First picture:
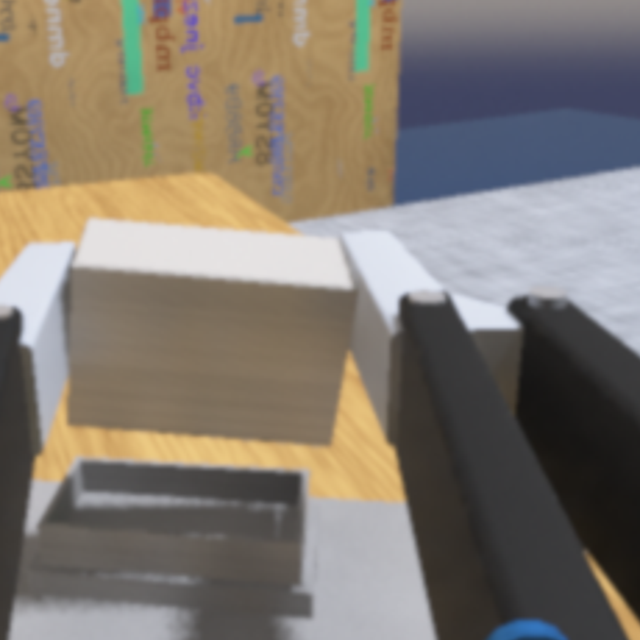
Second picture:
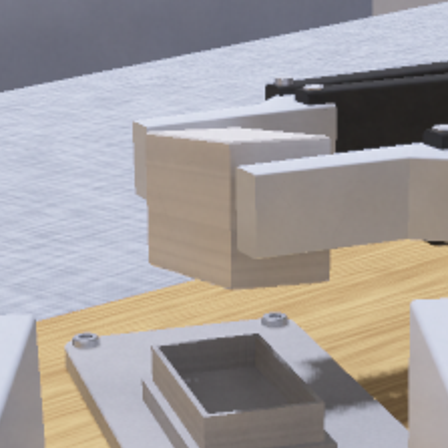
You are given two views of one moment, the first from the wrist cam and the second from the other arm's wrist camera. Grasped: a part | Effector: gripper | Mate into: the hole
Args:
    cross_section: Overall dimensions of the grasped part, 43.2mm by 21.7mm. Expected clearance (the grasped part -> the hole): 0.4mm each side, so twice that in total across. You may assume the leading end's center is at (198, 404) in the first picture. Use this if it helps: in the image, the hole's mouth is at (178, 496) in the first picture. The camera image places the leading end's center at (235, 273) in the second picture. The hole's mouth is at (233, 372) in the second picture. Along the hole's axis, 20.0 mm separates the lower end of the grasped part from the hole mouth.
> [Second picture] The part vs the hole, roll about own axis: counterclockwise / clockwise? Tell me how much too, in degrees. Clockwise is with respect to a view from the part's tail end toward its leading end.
counterclockwise, 9 degrees
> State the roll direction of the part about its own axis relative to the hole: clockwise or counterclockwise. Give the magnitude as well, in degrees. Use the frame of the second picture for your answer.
counterclockwise, 9 degrees
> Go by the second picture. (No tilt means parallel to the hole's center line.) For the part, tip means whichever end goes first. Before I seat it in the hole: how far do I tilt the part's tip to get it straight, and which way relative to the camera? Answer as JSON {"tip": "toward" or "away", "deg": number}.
{"tip": "away", "deg": 8}
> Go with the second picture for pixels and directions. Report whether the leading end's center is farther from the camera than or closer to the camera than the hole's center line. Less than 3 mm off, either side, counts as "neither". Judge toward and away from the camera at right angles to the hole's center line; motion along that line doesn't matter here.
farther
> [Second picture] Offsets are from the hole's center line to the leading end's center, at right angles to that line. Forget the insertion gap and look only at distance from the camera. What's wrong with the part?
Too far from the camera.
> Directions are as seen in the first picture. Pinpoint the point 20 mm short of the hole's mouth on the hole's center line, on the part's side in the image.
(173, 398)
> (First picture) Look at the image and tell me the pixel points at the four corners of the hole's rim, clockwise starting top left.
(80, 459), (302, 472), (294, 539), (45, 522)
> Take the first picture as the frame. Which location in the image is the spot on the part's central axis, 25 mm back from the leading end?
(212, 271)
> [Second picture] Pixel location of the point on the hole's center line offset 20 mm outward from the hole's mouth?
(231, 280)
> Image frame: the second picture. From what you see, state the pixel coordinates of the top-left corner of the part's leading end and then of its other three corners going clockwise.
(151, 265), (237, 258), (326, 282), (232, 290)
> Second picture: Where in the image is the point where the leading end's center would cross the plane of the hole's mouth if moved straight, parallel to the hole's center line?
(236, 363)
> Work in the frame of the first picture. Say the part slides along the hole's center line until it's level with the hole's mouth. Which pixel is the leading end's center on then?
(202, 504)
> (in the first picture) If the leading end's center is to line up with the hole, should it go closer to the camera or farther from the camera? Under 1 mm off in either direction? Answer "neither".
farther
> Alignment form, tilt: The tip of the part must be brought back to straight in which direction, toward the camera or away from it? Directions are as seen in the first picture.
The tip must be brought back 4° toward the camera.
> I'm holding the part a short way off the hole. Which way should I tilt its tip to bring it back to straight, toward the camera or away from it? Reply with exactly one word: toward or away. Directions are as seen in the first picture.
toward
